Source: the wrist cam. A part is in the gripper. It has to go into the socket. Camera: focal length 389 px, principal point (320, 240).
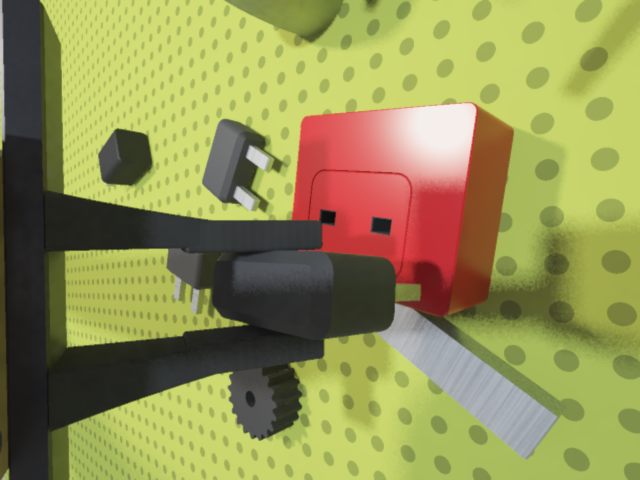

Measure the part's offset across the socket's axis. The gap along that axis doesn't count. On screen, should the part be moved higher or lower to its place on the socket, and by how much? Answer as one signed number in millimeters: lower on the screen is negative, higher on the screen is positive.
+21 mm

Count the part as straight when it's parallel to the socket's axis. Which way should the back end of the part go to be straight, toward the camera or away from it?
Toward the camera, by 2°.

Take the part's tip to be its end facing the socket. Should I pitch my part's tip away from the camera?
Yes.

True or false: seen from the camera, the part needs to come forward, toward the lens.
False

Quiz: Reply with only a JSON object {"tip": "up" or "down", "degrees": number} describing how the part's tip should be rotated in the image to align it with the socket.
{"tip": "up", "degrees": 6}

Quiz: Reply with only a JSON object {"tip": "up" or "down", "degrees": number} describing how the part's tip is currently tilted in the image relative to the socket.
{"tip": "down", "degrees": 6}

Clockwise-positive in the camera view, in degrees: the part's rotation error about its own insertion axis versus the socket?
-10°

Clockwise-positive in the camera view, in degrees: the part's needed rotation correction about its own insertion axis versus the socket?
10°

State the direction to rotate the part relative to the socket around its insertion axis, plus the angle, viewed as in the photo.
clockwise, 10°
